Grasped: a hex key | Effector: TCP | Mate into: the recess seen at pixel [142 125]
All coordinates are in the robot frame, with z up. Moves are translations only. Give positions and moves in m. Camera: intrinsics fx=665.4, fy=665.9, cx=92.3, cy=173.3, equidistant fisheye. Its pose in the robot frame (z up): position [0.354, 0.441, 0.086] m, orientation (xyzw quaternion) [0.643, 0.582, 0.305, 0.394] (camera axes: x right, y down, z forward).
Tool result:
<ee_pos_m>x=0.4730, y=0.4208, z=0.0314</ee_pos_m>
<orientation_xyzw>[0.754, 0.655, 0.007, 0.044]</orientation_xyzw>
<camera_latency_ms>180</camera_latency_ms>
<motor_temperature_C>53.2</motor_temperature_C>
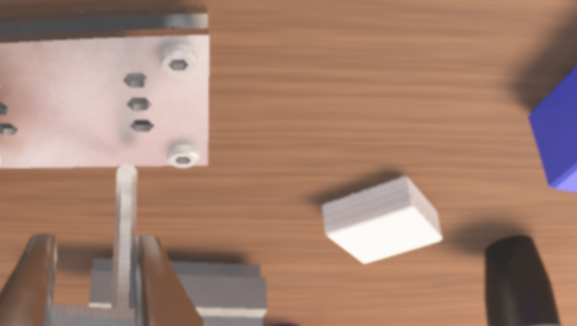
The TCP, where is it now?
x=0.4730, y=0.4208, z=0.0314

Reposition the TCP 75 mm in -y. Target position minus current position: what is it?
x=0.0000, y=-0.0750, z=0.0000
